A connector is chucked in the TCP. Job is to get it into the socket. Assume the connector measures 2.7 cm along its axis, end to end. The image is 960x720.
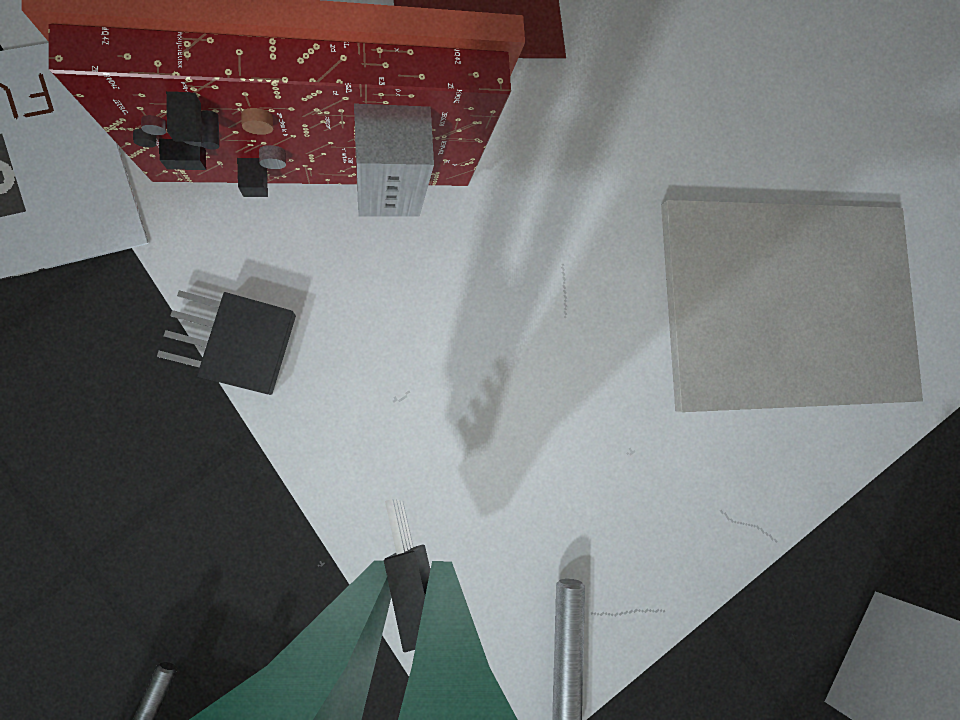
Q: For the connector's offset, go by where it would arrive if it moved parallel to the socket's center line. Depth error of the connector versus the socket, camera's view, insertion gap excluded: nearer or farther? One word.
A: farther

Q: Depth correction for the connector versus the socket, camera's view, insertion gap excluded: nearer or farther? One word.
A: nearer

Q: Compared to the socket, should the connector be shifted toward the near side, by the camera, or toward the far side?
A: Toward the near side, 6 mm.

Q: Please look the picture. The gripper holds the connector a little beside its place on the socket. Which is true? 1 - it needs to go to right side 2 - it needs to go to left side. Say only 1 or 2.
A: 1

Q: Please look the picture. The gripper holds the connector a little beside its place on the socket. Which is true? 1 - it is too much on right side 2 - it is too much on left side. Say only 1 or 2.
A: 2

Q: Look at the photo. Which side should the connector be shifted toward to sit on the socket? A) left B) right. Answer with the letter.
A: B

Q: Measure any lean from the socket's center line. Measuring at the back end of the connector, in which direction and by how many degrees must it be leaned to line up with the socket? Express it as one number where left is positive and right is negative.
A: +9.8°

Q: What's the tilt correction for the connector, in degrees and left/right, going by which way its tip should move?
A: 9.8° right

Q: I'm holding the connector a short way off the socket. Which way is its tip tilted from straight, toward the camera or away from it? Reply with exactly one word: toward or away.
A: away
